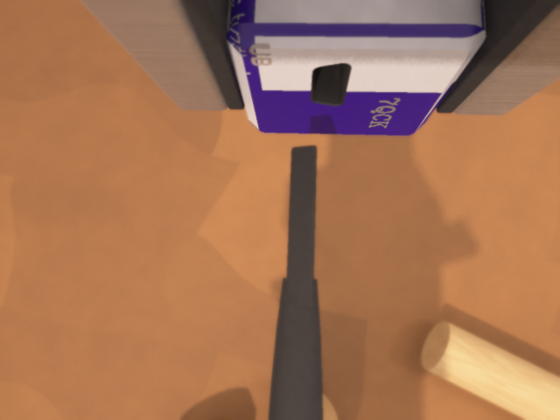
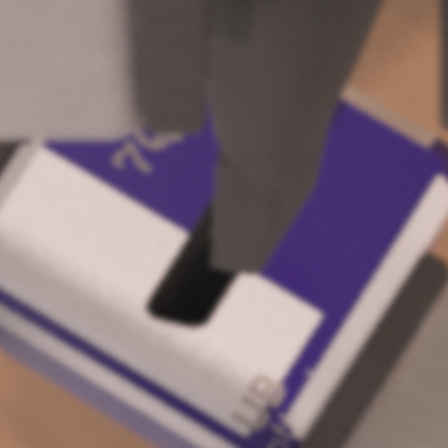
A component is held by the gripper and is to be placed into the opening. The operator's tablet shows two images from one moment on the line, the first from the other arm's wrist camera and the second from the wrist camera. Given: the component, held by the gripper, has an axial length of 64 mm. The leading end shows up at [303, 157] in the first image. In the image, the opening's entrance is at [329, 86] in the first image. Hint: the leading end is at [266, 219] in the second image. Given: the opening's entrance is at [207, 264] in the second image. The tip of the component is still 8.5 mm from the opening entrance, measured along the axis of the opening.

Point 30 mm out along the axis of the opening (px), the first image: [324, 338]
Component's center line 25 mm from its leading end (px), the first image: [297, 367]
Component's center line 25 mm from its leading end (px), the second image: [294, 44]
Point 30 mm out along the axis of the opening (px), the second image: [217, 79]
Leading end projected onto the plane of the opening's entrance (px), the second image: [259, 261]
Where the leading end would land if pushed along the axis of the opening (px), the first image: [305, 94]

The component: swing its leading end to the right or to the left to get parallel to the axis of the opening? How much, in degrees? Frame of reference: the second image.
0 degrees

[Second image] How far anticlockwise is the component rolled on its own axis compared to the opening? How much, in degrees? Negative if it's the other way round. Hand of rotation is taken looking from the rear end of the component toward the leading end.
0

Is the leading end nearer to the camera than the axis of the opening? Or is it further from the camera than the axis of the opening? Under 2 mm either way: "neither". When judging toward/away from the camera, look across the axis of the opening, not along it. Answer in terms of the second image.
neither

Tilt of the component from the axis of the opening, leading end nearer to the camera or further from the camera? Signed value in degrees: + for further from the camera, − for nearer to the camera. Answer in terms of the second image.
0

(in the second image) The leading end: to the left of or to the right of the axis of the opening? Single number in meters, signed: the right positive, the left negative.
0.003

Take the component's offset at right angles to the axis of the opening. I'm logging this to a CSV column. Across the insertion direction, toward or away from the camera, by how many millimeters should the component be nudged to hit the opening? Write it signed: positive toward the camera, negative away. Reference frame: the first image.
2

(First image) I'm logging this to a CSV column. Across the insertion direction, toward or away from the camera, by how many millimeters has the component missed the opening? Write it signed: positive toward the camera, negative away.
-2
